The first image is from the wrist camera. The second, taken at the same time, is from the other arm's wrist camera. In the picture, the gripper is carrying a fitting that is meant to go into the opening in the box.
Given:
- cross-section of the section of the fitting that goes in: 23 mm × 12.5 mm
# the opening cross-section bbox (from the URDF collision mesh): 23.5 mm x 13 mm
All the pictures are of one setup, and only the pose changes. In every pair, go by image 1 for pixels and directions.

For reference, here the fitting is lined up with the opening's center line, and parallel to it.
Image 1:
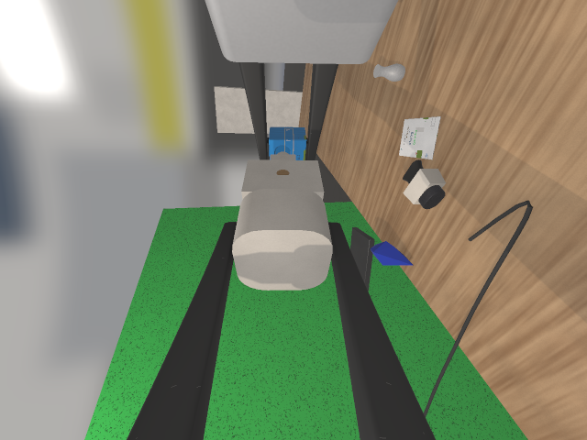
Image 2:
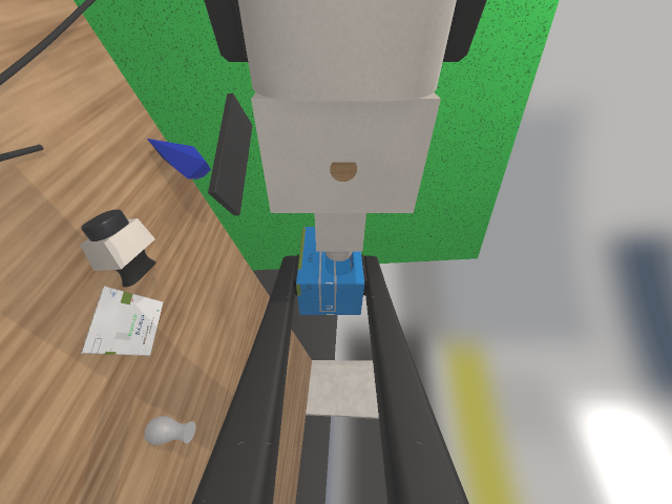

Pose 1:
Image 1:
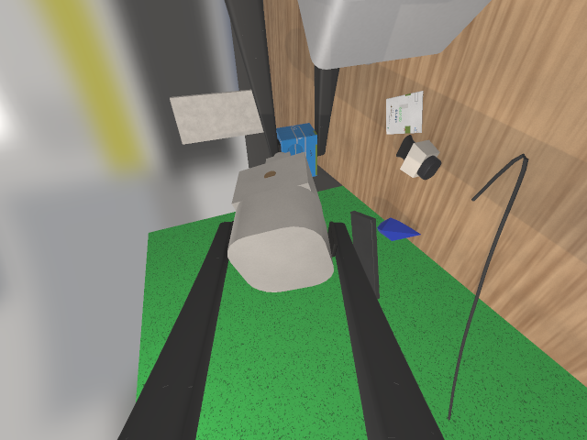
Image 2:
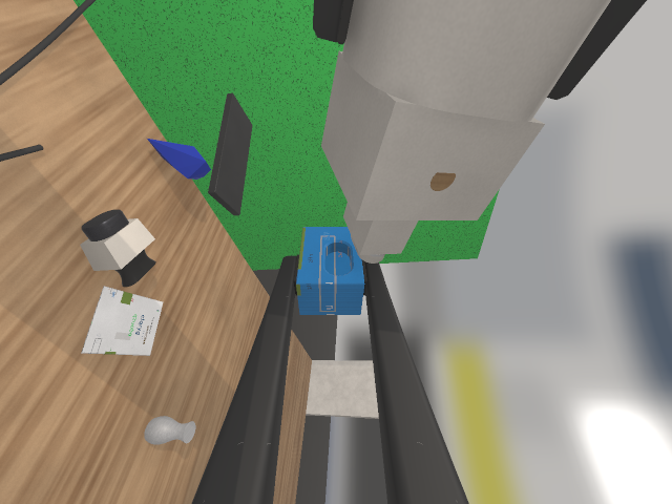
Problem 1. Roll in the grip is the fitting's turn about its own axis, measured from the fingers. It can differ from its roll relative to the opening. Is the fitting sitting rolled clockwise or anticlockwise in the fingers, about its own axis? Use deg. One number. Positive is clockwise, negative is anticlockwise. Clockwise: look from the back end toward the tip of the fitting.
-19
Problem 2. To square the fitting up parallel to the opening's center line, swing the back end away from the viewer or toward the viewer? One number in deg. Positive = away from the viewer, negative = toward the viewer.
4
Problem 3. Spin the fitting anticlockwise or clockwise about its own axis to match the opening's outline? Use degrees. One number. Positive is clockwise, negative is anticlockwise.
14
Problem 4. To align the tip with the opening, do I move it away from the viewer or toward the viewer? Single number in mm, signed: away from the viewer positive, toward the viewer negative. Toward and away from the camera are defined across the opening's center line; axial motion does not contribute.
5
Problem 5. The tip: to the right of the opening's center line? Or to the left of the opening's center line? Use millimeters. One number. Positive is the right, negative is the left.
-12
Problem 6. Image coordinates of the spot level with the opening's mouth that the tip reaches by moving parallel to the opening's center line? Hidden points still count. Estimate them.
x=281, y=158

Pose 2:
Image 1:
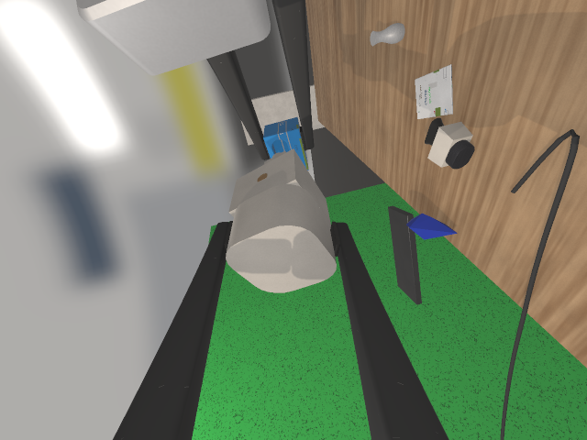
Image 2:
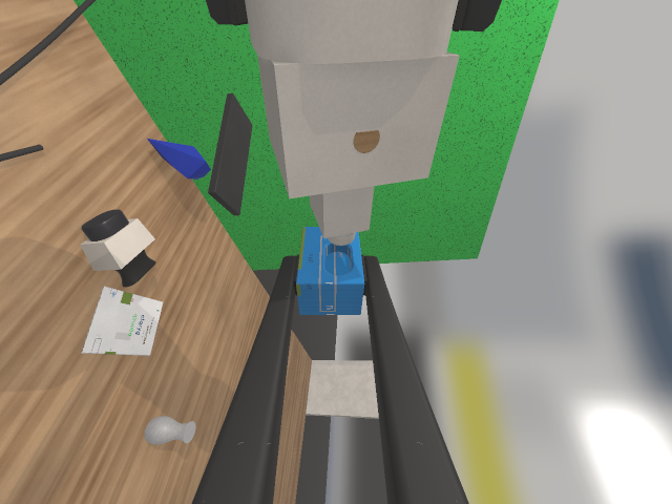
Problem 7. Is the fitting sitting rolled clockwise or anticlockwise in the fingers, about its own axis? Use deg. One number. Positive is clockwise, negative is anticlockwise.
-32
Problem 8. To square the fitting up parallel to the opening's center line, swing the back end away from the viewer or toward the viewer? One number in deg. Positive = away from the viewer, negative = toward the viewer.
0
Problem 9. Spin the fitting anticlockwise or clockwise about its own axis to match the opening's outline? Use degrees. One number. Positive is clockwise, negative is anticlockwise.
16
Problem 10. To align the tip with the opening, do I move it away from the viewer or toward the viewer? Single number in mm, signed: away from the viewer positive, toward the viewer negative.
-2
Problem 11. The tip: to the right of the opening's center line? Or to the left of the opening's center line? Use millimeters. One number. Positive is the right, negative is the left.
1
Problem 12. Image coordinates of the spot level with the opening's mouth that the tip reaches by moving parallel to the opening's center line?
x=283, y=154
